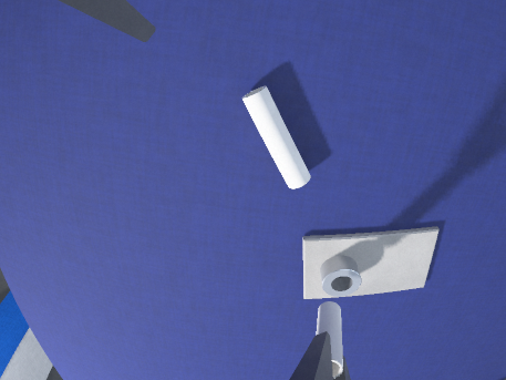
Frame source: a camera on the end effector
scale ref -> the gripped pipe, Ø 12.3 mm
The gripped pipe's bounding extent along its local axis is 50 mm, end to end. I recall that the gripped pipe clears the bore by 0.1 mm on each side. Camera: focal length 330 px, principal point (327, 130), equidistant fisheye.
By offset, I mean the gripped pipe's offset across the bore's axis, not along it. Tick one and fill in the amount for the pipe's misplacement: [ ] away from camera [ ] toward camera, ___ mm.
Away from camera, 3 mm

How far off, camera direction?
3 mm too far from the camera.

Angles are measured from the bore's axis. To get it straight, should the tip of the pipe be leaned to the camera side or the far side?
Lean it 19.4° to the camera side.

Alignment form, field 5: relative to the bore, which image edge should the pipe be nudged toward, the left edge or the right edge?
Right edge

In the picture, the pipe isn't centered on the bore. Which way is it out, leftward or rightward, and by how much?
Leftward, 10 mm

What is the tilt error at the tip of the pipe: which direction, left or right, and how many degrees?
Right, 4.9°

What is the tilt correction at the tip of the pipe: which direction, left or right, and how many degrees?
Left, 4.9°
